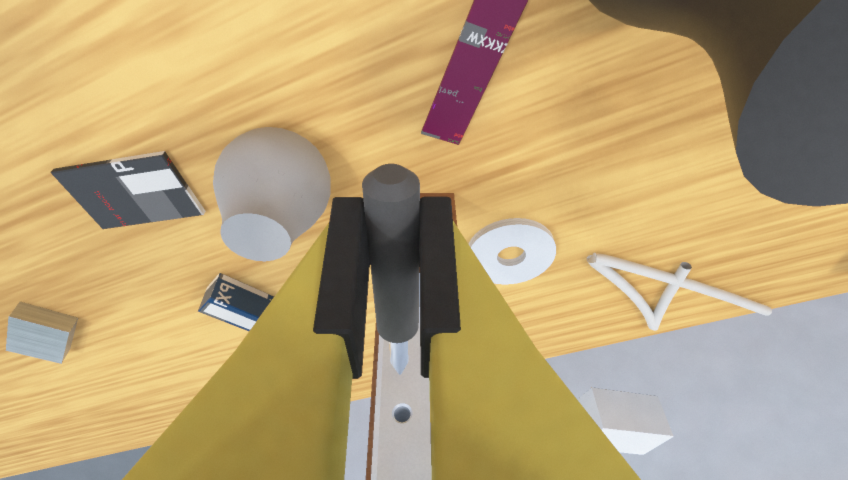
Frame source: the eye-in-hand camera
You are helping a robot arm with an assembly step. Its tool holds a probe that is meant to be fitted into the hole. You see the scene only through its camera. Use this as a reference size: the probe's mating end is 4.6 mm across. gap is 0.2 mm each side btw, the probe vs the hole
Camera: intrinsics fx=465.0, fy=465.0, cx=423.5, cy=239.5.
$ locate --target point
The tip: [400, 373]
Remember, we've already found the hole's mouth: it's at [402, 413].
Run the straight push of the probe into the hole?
Yes. It's lined up and straight, so push it straight in.
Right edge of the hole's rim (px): [410, 412]
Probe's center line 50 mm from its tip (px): [393, 241]
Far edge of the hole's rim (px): [401, 405]
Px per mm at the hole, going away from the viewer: 3.2
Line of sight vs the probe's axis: 28.8°
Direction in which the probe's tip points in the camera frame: [-0.01, 0.70, 0.71]
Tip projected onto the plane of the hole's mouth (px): [402, 413]
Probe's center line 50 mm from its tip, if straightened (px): [393, 242]
